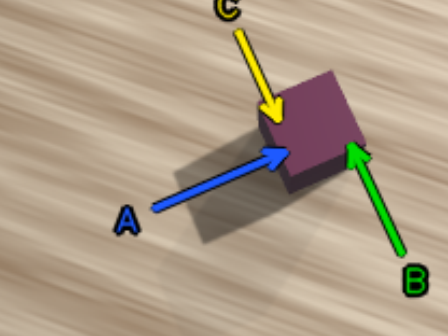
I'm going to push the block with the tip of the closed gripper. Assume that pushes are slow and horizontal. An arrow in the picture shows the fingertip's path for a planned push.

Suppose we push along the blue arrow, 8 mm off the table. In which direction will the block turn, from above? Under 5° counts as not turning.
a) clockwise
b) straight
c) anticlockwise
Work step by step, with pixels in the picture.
The push goes from [155, 208] to [284, 152].
In the picture, it goes mostly right.
The center of mass is at [309, 134]. Projected to the push's height, it's at [308, 140].
The push's line passes through the center of mass.
Pushing right, through the center of mass, slides it with almost no turn.
Answer: b
